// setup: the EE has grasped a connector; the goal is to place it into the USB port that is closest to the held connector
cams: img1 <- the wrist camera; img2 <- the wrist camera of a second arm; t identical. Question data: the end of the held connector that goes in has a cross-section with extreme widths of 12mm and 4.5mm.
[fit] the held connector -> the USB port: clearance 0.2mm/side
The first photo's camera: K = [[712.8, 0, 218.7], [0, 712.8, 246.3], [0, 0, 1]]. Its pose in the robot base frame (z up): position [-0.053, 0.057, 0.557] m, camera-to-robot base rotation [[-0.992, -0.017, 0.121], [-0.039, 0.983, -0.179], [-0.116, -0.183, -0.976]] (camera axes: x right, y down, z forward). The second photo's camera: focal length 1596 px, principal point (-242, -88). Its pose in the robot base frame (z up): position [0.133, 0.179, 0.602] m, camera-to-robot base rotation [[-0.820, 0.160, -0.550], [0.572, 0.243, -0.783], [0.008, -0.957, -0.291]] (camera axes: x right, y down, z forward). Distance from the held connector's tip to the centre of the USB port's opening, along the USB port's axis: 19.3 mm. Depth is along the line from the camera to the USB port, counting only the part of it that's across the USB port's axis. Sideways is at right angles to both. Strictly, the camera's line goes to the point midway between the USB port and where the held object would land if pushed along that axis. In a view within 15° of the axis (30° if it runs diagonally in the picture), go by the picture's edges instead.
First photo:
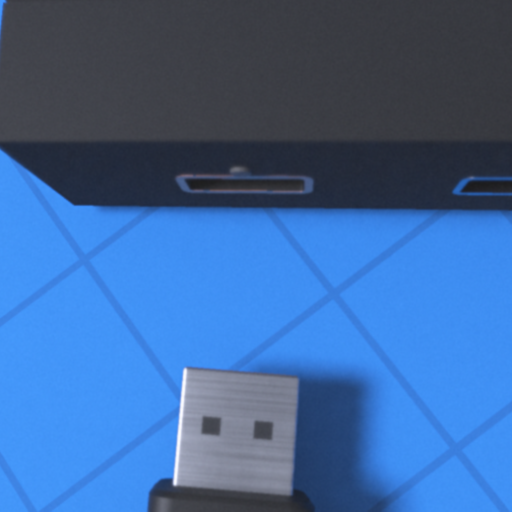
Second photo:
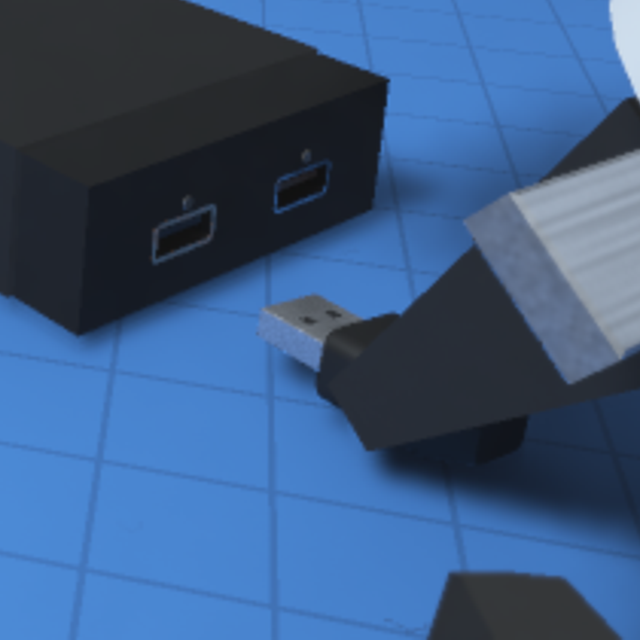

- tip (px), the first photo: (241, 371)
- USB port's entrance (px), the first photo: (245, 184)
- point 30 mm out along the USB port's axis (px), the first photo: (235, 482)
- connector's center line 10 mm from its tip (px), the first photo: (233, 469)
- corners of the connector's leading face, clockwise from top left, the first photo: (183, 366), (299, 376), (295, 376), (185, 366)
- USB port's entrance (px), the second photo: (184, 233)
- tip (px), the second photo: (285, 313)
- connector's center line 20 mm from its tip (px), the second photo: (405, 380)
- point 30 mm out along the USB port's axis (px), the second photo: (353, 320)
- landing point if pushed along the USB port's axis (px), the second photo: (181, 258)
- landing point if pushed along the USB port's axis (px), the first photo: (246, 194)

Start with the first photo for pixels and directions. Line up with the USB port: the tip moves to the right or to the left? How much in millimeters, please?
left, 0.2 mm

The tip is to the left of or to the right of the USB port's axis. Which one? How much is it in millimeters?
right, 0.2 mm

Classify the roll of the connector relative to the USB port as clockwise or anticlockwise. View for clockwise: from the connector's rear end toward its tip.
clockwise

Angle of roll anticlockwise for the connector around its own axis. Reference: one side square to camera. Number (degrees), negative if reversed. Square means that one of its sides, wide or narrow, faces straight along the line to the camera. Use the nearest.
-1

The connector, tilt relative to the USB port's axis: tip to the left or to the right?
right

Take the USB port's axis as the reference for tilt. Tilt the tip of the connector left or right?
Left

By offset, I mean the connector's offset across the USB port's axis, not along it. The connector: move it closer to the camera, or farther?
Closer

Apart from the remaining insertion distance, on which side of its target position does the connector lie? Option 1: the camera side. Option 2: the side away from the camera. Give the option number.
2
